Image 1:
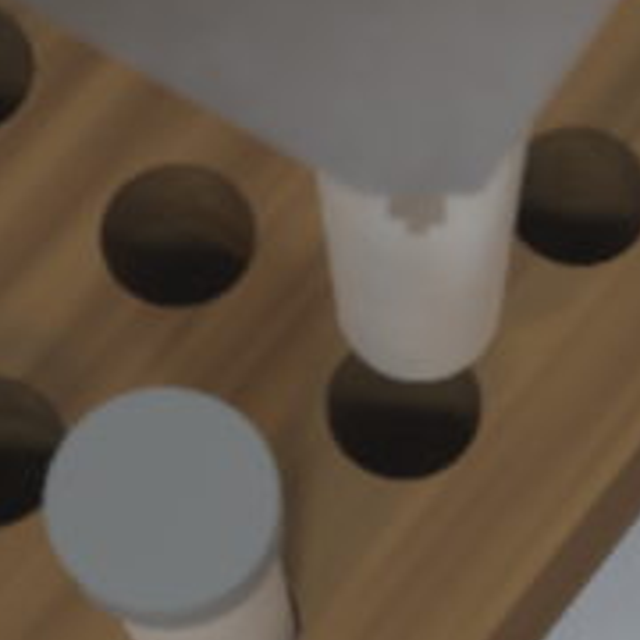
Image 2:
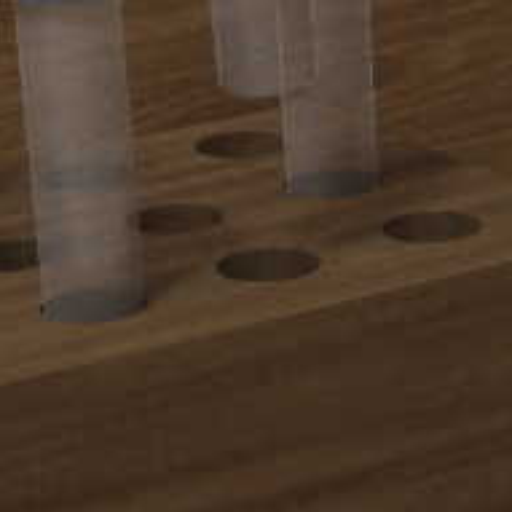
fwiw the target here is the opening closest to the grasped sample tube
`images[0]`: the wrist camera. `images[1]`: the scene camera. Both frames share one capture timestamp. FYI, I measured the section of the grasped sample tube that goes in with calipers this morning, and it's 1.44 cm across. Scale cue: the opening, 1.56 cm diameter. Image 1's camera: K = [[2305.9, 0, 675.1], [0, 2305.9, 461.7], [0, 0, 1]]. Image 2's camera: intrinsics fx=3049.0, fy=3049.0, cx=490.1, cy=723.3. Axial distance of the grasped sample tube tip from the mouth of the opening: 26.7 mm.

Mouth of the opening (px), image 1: (404, 405)
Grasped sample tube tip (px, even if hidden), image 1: (418, 303)
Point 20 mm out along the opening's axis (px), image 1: (403, 343)
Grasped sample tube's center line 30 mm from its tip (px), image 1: (419, 216)
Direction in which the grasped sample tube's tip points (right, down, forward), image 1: [-0.11, 0.15, 0.98]
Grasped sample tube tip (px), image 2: (269, 84)
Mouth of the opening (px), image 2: (268, 265)
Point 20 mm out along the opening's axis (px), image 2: (259, 132)
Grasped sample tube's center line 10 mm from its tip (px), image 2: (262, 17)
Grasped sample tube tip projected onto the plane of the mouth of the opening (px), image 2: (280, 262)
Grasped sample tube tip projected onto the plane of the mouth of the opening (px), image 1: (417, 389)
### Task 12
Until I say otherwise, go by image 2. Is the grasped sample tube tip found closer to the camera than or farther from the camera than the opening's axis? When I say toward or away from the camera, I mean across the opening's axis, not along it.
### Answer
Farther
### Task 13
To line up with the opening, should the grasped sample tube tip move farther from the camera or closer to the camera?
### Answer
Closer
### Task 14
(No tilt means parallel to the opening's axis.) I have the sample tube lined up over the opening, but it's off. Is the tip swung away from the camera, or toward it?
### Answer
Away from the camera.
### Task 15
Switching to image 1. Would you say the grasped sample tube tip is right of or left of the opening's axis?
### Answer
Right
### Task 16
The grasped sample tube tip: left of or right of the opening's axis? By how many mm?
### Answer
Right, 1.3 mm
